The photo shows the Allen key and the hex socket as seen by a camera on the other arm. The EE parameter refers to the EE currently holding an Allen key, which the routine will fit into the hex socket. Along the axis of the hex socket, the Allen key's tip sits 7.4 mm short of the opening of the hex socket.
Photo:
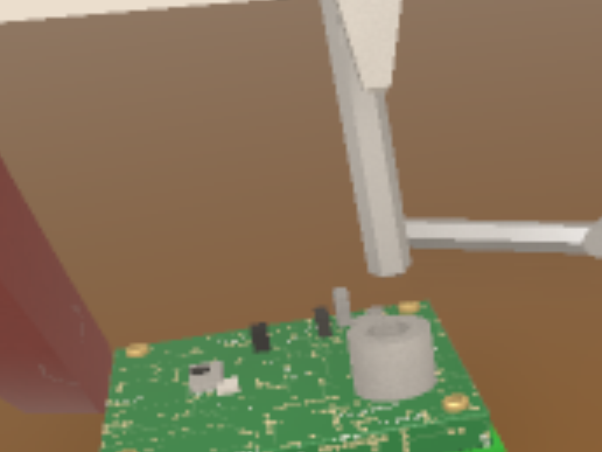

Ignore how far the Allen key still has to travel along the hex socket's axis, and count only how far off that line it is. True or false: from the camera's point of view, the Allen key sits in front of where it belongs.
False
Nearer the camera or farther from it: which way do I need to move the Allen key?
Nearer the camera.
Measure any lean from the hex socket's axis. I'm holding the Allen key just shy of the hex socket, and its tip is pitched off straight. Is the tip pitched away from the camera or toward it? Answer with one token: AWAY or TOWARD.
AWAY
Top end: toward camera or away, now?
toward
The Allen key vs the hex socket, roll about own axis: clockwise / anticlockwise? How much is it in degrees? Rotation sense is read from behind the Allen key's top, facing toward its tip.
Hard to tell from this view: somewhere between 5.0° clockwise and 33.0° anticlockwise. A closer look or another angle would help.
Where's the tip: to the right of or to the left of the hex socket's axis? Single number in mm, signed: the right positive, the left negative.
2.0
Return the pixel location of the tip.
[390, 269]
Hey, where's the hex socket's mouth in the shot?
[388, 329]
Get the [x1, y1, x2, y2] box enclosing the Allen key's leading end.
[372, 262, 407, 277]
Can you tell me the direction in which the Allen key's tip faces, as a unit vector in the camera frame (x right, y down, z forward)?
[0.11, 0.86, 0.50]
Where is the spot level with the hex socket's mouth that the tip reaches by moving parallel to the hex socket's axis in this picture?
[394, 303]
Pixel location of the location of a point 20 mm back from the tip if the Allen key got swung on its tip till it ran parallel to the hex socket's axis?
[377, 175]
